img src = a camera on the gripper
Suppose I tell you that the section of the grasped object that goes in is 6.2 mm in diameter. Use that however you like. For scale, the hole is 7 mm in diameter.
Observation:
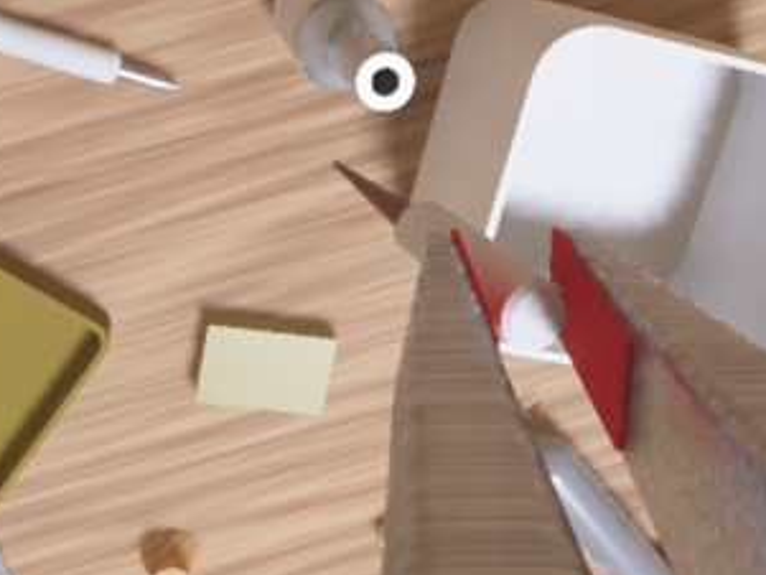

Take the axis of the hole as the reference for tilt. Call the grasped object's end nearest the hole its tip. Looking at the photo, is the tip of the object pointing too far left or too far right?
It's pointing too far left.

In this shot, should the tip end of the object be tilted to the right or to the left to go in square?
It should be tilted to the right.

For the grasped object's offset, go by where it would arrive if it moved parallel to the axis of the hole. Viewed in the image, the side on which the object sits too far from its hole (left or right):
Left

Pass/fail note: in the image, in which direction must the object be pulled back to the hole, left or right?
Right

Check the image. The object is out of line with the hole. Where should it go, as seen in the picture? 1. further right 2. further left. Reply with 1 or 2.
1

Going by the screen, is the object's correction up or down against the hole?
The correction is up on the screen.

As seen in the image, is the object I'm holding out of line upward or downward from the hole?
downward

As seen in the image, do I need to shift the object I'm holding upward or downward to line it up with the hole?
upward
